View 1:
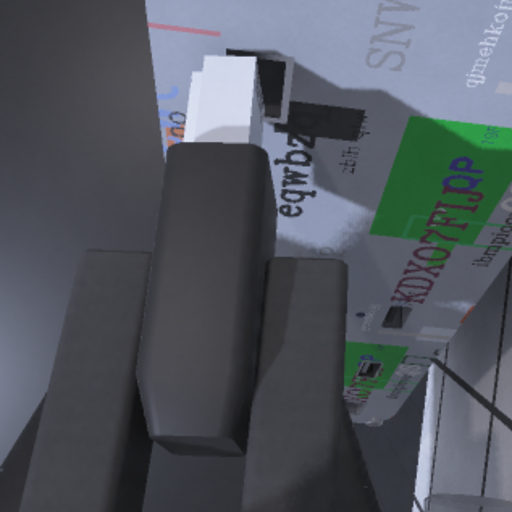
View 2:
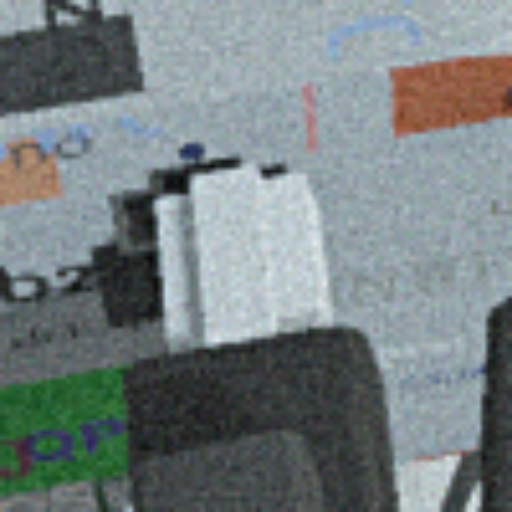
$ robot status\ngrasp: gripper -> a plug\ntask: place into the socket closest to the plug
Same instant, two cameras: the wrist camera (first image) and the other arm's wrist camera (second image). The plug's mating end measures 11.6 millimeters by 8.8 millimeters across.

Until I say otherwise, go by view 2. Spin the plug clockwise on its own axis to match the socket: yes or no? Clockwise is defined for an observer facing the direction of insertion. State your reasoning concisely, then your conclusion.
Across its tip, its midline runs from (166, 217) to (311, 191)
Matched to the socket, that would run from (164, 212) to (312, 196)
So it's rolled about 8° counterclockwise
So: Yes

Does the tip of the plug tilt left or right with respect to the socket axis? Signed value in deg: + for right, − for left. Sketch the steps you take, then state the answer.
Tip at (238, 204)
10 mm back along its center line: (249, 316)
If it were straight, that would be at (259, 312)
The difference has a component of 10.5 px left
At about 13.15 px/mm, that's 10.5 / 13.15 = 0.8 mm
Its back end leans asin(0.8 / 10) = 5° that way, so its tip points right
So: 5

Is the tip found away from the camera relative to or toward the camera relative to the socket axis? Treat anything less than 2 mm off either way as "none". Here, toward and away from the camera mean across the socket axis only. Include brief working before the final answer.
View 2: tip at (238, 204), socket at (201, 209)
View 1: tip at (236, 83), socket at (258, 88)
Let g be the gap along the axis, d the offset away from view 2's camera, and s the offset to the right in view 2
s ≈ 2.9 mm
In view 2 it looks 0.1 mm out along the axis: 0.84 g + 0.54 d = 0.1
In view 1 it looks -3.1 mm across the axis (right is positive): 1.0 d - 0.06 s = -3.1
Solving: g = 2.0 mm, d = -2.9 mm
So: Toward

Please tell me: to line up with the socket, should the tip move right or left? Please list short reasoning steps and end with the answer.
Tip at (238, 204), socket at (201, 209)
Gap along the axis ≈ 2.0 mm
Pushed straight in, it lands at (234, 182)
Its miss has a component of 37.1 px right
Scale that way ≈ 12.71 px/mm
Offset = 37.1 / 12.71 = 2.9 mm
So: Left
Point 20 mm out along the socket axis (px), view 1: (243, 208)
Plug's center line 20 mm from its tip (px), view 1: (223, 214)
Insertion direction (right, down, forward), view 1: [0.05, -0.88, 0.47]
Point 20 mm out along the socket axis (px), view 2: (242, 428)
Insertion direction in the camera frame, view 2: [-0.19, -0.84, 0.50]
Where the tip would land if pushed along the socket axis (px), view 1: (237, 71)

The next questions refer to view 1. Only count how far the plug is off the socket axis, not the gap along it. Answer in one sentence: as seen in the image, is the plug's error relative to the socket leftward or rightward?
Its error is leftward.

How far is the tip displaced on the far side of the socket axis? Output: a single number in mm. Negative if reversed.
-2.7
